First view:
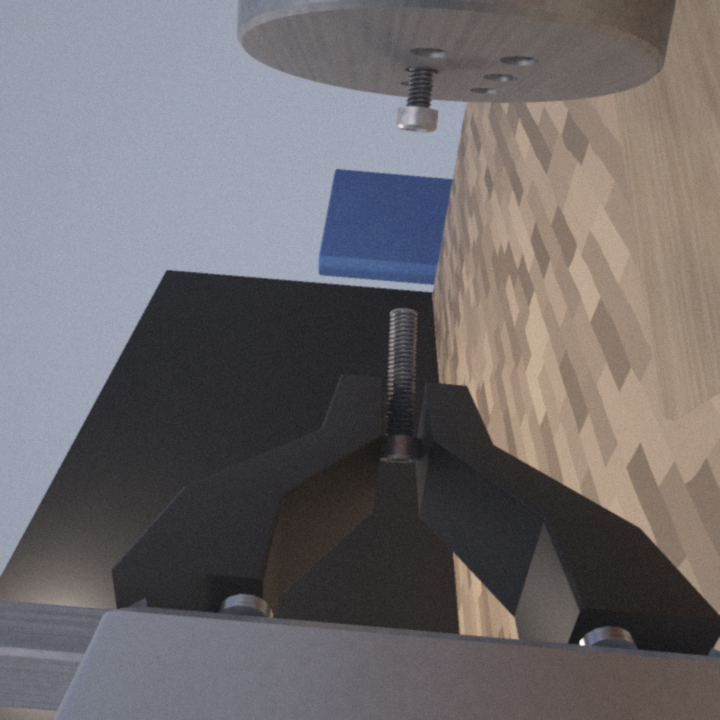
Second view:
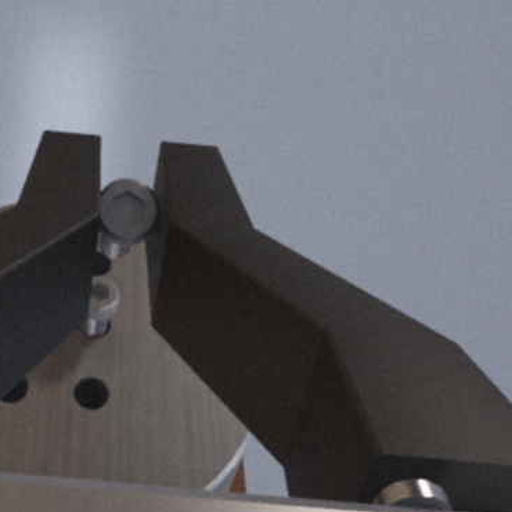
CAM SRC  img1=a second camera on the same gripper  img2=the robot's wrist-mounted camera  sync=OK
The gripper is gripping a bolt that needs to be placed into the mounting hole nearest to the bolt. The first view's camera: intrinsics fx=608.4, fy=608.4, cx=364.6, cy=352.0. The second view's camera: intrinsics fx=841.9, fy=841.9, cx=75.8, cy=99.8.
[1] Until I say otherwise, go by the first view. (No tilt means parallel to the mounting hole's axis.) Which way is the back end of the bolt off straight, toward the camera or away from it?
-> Toward the camera, by 30.5°.
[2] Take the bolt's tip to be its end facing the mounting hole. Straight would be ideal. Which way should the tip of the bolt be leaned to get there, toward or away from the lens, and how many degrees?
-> Toward the lens, 30.5°
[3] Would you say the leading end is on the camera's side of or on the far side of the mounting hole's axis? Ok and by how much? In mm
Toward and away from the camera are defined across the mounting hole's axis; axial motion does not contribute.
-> 0.1 mm to the camera's side
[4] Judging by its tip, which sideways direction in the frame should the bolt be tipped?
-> Right
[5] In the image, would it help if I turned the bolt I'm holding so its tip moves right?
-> Yes
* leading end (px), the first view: x=403, y=312
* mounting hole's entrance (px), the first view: x=429, y=52
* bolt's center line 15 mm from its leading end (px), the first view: x=401, y=393
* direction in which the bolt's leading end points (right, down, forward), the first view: [0.05, -0.96, 0.28]
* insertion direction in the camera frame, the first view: [0.08, -0.96, -0.25]
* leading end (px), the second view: x=115, y=242
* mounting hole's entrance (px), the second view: x=91, y=393
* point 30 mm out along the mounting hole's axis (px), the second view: x=107, y=295
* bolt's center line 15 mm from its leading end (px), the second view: x=121, y=225
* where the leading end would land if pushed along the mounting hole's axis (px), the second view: x=91, y=393
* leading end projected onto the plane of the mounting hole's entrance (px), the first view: x=430, y=52
